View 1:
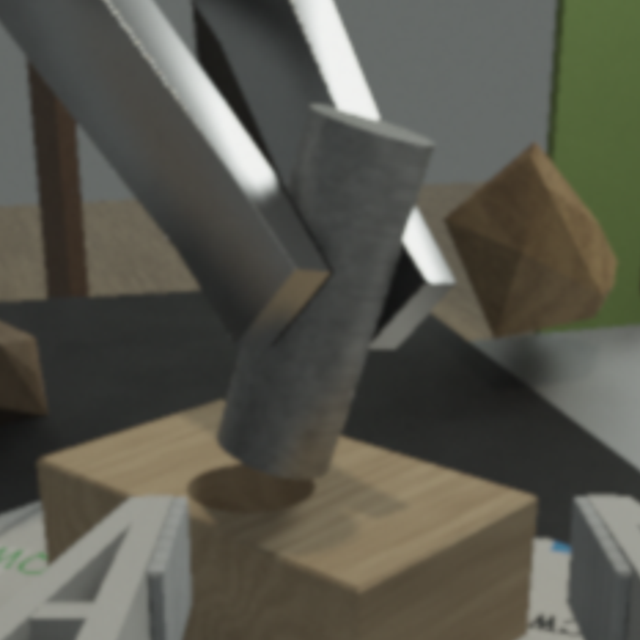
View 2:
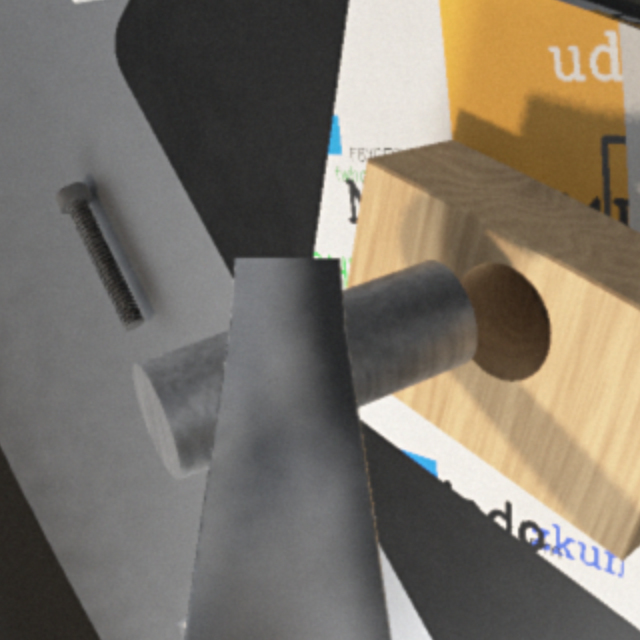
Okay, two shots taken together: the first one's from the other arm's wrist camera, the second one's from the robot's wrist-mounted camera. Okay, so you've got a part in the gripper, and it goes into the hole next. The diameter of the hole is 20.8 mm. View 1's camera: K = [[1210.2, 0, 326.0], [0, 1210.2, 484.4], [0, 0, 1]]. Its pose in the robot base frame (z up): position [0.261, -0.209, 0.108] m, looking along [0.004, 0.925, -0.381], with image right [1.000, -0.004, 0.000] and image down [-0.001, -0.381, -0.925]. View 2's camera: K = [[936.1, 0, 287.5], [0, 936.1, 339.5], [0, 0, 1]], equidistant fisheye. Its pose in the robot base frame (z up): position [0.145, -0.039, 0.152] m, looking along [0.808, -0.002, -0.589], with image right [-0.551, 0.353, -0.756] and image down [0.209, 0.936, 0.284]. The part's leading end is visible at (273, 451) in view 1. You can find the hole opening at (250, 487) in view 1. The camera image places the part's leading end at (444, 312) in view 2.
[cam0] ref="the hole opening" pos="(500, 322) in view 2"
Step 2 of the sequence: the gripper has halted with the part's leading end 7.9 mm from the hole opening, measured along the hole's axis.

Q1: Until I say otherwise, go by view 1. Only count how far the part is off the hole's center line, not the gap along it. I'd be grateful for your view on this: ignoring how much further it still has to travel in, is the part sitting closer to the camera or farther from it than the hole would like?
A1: closer
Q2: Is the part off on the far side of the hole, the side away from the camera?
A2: No
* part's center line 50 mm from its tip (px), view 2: (161, 419)
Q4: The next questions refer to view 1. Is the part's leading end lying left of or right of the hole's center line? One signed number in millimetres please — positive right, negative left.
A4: 3.6
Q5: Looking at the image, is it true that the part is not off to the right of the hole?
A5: No
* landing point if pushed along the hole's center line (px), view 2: (474, 300)
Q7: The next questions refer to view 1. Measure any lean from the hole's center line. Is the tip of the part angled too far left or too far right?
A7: Too far left
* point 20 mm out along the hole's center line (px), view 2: (422, 358)
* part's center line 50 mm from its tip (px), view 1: (370, 131)
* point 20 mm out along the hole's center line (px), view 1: (247, 367)
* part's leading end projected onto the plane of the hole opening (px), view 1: (274, 499)
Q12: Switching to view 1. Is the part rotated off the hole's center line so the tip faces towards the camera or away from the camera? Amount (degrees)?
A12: away, 1.5°
